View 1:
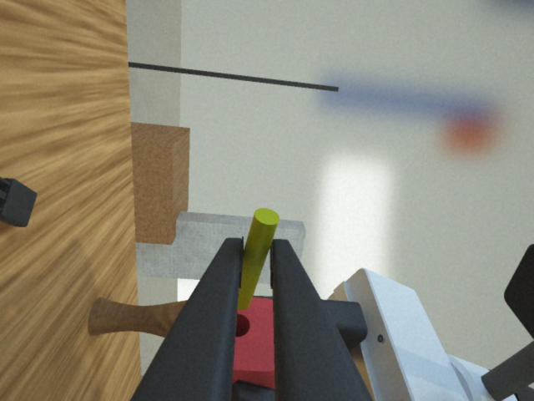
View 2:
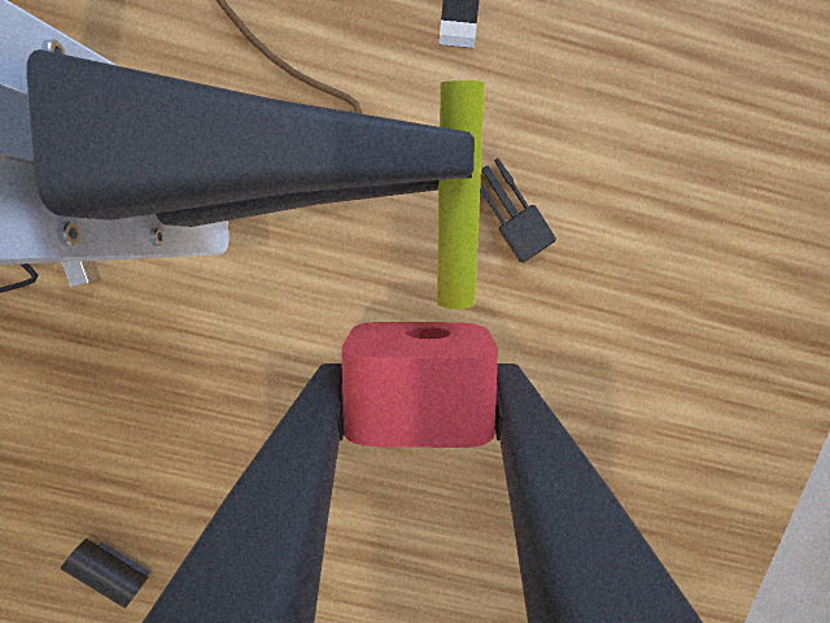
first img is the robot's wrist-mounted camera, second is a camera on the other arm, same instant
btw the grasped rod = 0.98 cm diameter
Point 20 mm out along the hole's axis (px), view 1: (240, 296)
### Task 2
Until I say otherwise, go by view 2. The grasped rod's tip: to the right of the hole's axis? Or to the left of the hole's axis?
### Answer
Right
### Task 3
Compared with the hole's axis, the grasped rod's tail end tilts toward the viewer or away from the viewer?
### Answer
Toward
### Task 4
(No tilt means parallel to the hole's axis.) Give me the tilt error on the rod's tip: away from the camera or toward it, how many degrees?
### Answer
Away from the camera, 7°
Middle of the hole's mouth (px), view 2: (428, 333)
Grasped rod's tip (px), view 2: (455, 302)
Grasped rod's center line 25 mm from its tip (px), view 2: (458, 202)
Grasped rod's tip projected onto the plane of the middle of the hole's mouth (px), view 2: (455, 333)
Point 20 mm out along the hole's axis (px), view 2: (429, 255)
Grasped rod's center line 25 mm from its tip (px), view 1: (251, 264)
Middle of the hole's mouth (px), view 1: (237, 325)
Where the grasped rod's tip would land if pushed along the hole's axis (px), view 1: (238, 312)
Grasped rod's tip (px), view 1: (240, 301)
